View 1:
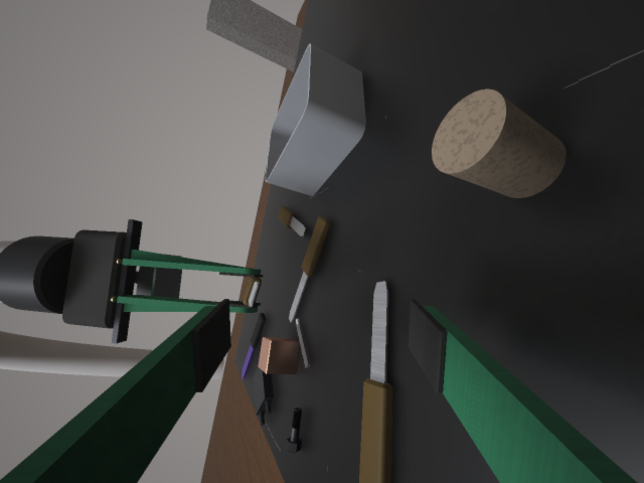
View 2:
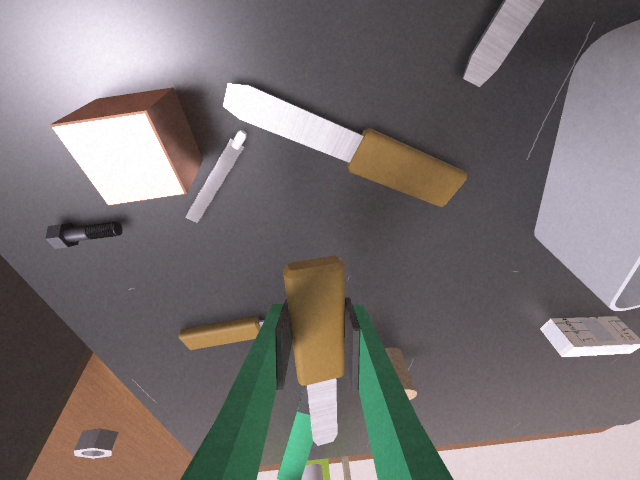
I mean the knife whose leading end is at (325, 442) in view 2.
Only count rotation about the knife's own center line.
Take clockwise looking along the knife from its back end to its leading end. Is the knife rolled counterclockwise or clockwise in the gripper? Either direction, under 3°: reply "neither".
counterclockwise

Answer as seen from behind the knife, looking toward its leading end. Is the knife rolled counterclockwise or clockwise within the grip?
counterclockwise
